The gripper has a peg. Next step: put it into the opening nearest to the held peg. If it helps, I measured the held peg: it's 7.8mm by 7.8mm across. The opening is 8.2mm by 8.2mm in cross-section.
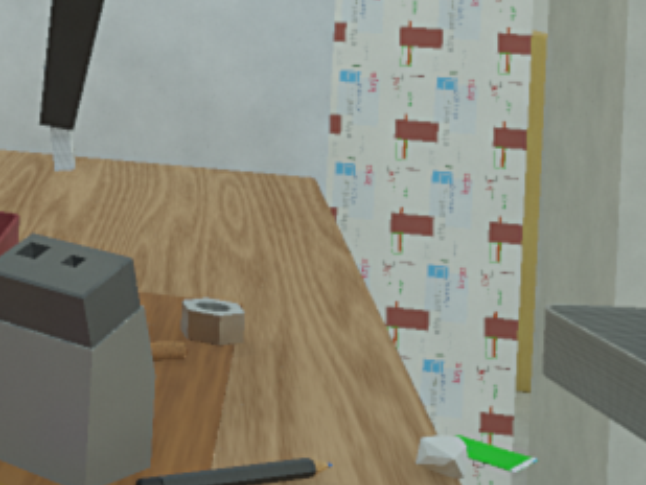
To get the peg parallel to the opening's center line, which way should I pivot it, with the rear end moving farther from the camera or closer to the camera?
Closer

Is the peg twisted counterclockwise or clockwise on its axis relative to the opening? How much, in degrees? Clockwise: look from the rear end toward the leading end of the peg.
Unclear from this view: probably between 22 degrees counterclockwise and 74 degrees counterclockwise. I'd look again from closer, or from another side.

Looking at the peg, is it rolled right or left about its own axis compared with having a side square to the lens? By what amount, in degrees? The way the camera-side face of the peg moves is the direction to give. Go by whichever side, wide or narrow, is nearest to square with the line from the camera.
Hard to tell from this view: somewhere between 18 degrees left and 34 degrees right. A closer look or another angle would help.

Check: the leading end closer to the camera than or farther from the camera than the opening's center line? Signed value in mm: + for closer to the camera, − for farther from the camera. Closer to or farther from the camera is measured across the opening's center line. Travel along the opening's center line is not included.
-2

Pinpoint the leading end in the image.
[65, 168]

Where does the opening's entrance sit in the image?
[73, 261]

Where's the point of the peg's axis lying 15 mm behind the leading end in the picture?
[61, 132]

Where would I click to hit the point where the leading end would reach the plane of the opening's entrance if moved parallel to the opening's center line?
[80, 257]
